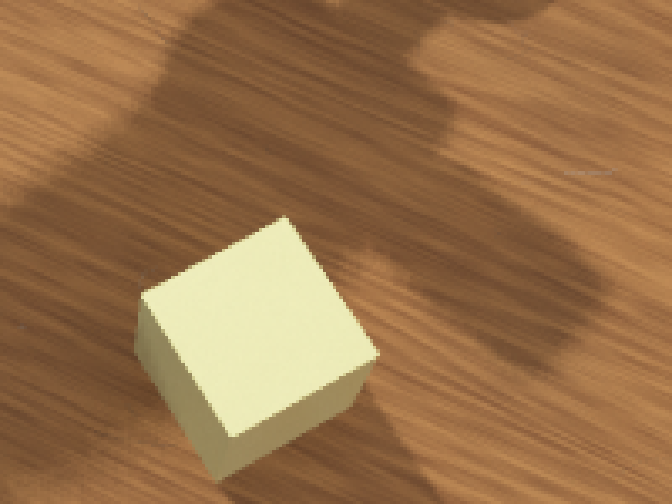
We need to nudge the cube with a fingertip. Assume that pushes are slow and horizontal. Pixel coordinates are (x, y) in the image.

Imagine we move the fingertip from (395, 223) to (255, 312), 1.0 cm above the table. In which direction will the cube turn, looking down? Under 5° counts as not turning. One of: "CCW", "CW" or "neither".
CCW
